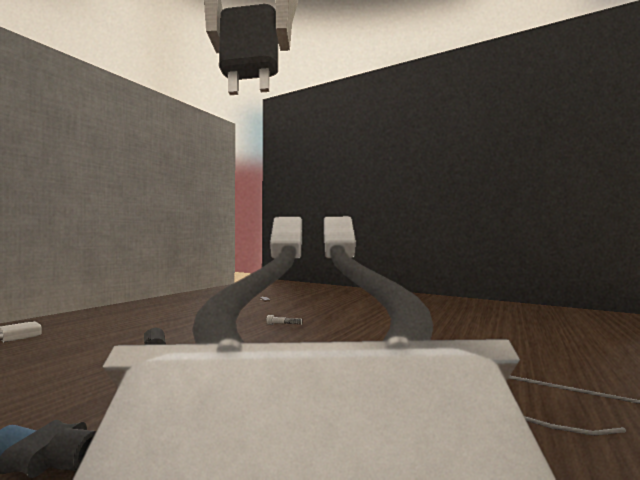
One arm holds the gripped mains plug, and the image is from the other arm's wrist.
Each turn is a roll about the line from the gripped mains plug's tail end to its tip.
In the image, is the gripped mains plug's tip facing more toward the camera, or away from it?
Toward
